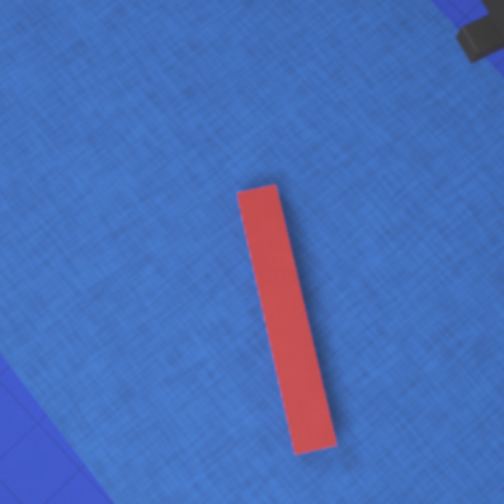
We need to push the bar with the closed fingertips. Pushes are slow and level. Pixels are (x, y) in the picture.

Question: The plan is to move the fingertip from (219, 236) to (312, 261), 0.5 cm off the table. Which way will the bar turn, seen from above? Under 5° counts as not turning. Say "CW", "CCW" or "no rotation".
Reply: CW
